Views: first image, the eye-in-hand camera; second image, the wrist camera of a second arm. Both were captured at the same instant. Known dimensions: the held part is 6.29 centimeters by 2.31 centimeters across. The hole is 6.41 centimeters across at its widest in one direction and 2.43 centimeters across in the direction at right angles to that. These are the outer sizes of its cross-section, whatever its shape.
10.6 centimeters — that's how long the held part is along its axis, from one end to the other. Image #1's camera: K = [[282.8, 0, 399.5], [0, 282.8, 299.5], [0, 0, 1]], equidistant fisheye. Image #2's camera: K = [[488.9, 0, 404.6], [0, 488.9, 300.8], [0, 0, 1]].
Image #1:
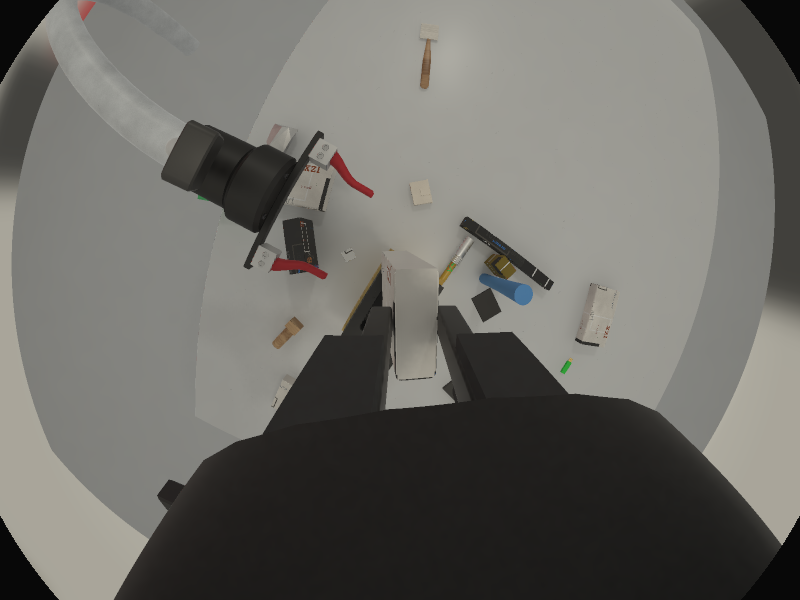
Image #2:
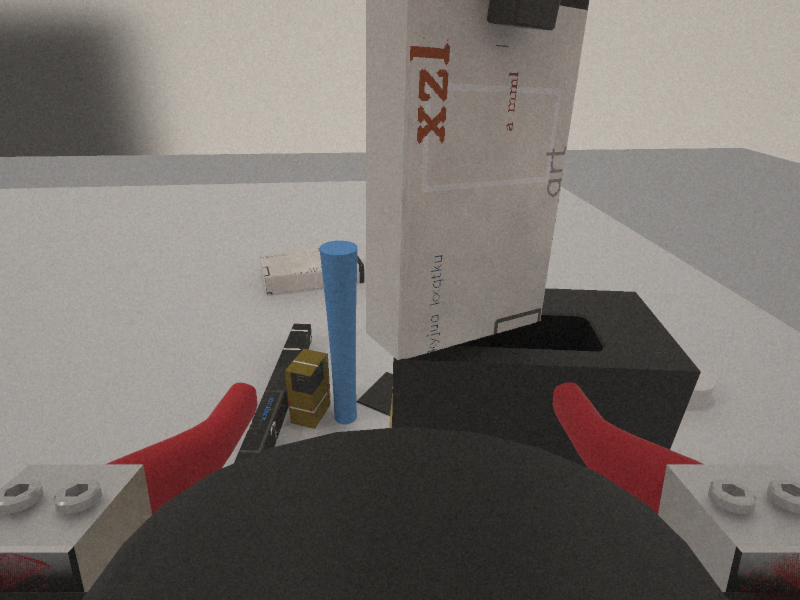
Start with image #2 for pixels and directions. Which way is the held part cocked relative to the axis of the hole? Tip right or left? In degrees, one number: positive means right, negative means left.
+1.0

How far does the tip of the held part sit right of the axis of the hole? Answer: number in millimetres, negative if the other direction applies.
-18.1

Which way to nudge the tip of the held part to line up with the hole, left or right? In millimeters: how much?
18.1 mm right

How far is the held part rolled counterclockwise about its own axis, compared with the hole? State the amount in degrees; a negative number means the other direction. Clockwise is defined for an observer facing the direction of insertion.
+33.3

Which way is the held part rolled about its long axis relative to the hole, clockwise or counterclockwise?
counterclockwise

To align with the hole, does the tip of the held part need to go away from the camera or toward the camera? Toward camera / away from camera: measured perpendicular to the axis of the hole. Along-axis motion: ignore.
away

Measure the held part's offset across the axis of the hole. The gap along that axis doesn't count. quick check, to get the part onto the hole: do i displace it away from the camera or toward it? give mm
away from the camera, 7.6 mm

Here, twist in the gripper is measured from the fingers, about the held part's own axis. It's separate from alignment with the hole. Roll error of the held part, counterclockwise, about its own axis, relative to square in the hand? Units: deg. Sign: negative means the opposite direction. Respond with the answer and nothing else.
-0.2

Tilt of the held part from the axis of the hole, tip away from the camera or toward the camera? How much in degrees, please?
5.9° toward
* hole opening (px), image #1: x=388, y=306
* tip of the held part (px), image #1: x=395, y=286
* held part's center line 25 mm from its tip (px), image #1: x=398, y=293
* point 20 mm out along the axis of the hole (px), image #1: x=387, y=311
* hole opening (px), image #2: x=508, y=328
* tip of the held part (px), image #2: x=457, y=326
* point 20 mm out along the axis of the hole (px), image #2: x=515, y=279
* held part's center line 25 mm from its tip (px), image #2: x=463, y=259
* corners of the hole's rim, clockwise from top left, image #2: x=421, y=308, x=586, y=315, x=606, y=350, x=421, y=343
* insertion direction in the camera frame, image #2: [-0.03, 0.88, 0.48]
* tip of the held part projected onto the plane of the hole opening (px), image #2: x=457, y=332
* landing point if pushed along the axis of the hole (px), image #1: x=395, y=286
